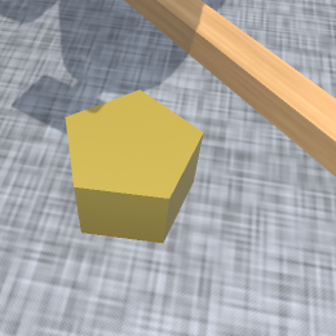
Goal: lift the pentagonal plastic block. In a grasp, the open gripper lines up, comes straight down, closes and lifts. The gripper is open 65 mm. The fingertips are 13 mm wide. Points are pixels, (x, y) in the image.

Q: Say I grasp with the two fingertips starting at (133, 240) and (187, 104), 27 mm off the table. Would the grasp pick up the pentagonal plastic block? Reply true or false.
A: true
